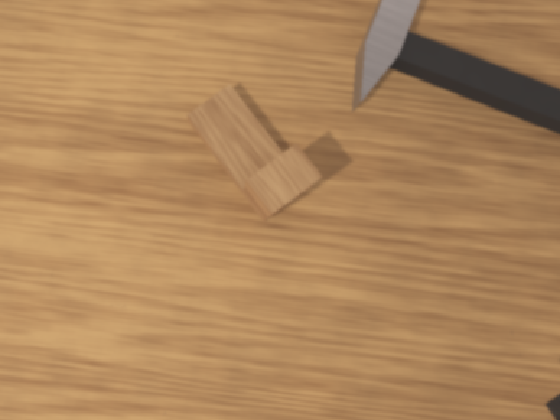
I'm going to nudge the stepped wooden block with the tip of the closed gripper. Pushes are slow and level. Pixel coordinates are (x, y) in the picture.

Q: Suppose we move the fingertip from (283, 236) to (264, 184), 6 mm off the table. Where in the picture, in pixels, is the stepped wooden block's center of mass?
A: (259, 165)

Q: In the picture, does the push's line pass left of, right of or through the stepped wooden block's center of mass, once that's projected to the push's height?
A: Through it

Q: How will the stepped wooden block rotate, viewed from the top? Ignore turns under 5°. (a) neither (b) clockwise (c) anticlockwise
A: a
